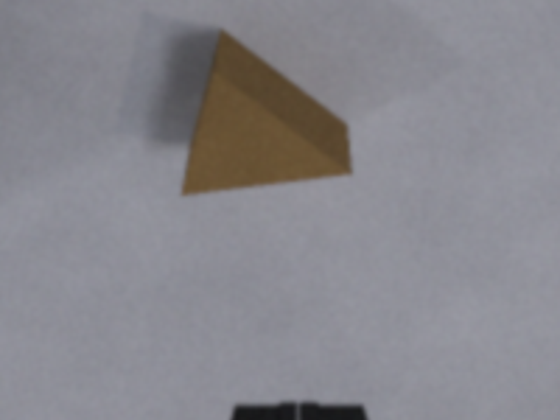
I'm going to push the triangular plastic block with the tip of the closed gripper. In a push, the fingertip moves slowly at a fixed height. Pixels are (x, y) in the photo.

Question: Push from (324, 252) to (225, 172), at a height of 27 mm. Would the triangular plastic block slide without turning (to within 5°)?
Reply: No.
